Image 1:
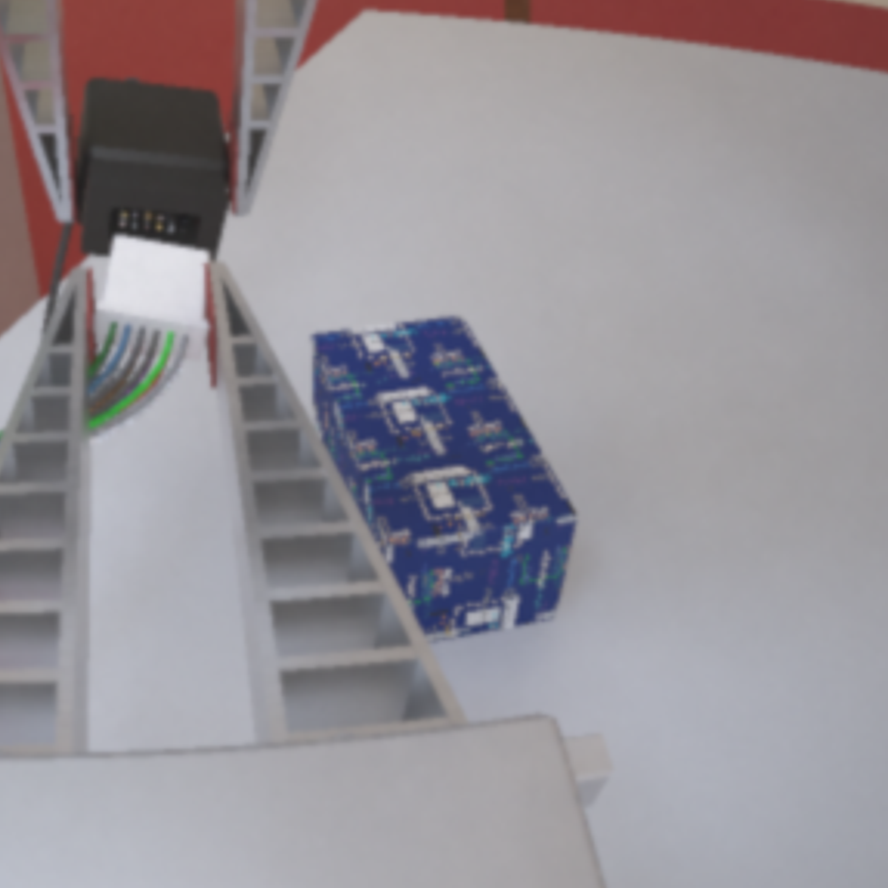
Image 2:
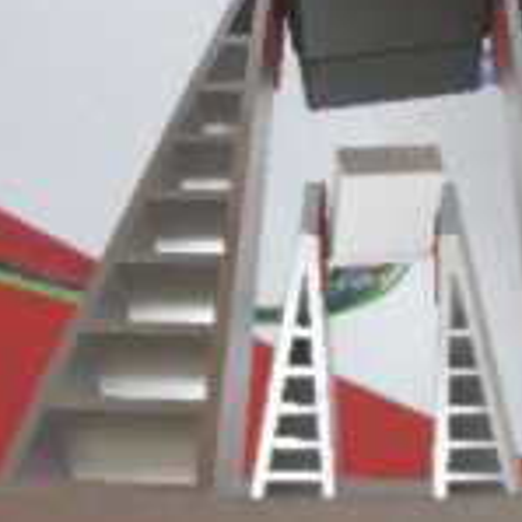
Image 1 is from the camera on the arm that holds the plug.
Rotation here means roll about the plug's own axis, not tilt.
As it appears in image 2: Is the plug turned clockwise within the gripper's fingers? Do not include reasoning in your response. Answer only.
No

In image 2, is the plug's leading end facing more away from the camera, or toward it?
Toward
